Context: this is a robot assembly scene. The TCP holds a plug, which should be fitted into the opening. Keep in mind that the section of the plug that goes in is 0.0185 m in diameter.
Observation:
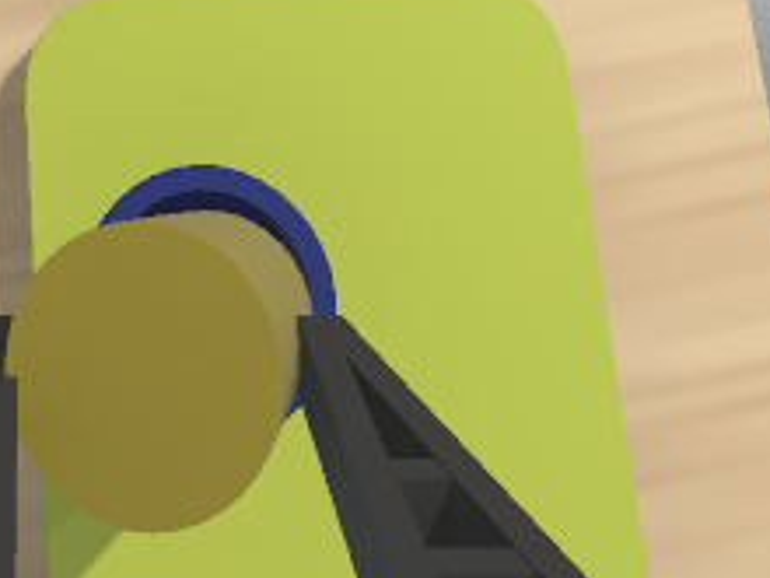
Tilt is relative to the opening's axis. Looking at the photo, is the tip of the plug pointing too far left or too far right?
It's pointing too far right.
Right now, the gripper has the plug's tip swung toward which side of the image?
Right
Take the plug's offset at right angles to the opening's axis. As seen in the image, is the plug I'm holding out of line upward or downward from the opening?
downward
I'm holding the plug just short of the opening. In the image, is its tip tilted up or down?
Up
